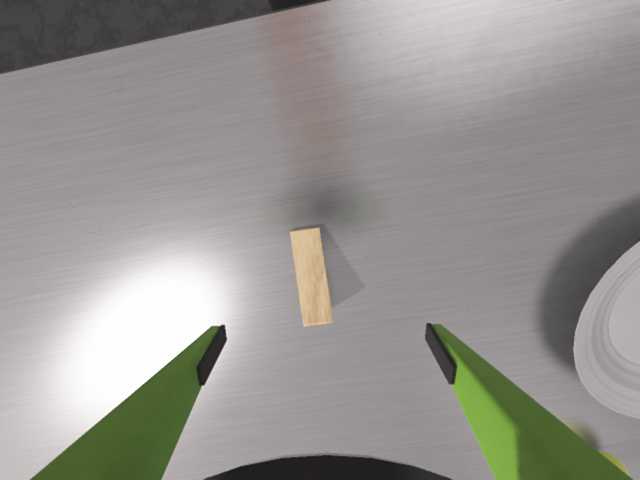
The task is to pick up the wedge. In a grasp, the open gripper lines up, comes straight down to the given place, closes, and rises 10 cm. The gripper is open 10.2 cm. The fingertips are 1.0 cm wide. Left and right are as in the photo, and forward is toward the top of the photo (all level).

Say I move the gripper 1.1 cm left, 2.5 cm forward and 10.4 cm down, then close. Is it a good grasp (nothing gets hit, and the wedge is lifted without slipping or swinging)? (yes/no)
no

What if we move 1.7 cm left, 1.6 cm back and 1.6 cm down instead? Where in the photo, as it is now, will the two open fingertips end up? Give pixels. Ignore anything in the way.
(208, 338) and (382, 337)

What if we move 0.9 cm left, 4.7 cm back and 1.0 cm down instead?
(225, 388) and (396, 388)

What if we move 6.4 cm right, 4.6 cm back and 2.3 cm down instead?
(345, 372) and (506, 371)

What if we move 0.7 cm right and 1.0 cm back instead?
(241, 349) and (436, 348)

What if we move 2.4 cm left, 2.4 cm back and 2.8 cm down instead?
(206, 336) and (367, 335)

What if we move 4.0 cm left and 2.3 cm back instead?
(156, 367) and (345, 366)

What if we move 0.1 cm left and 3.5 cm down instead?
(242, 298) and (404, 297)
